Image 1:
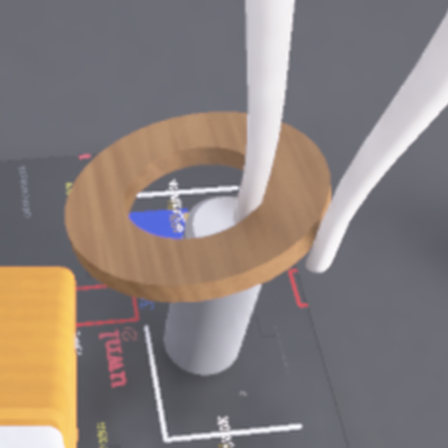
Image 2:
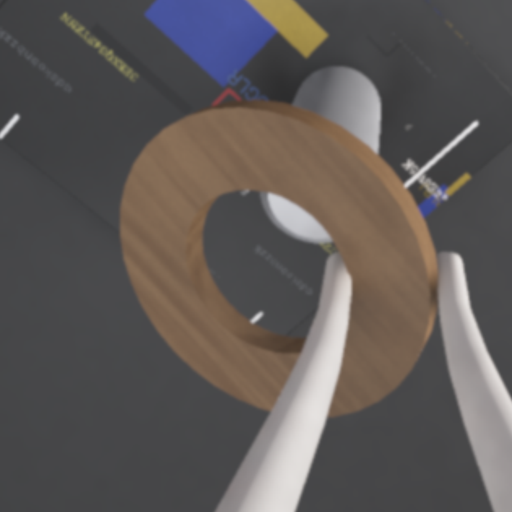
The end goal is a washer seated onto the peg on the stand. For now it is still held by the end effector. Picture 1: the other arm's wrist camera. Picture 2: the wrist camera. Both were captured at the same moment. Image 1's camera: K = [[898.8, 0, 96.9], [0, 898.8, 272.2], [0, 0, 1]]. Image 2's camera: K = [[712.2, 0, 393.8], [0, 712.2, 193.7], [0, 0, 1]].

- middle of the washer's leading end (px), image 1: (196, 207)
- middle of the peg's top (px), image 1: (231, 226)
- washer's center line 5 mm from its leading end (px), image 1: (193, 192)
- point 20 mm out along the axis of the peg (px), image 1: (244, 176)
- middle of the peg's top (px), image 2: (316, 195)
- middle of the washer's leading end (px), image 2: (279, 261)
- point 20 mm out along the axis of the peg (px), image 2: (305, 242)
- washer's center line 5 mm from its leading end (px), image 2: (266, 273)
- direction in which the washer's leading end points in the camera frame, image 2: [0.33, -0.37, 0.87]
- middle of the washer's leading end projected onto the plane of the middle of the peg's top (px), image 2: (287, 234)
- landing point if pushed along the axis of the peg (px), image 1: (191, 235)
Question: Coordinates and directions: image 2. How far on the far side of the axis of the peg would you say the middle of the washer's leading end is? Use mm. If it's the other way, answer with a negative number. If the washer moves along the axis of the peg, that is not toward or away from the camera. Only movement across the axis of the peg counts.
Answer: 10.2
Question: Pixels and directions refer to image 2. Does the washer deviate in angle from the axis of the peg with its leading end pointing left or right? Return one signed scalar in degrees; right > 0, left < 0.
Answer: 18.7
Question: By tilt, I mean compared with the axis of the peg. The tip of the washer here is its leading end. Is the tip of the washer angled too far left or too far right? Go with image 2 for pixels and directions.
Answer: Too far right
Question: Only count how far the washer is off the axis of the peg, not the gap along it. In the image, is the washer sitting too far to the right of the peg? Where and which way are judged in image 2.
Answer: No
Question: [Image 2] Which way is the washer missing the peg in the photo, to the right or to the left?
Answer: It's missing it to the left.
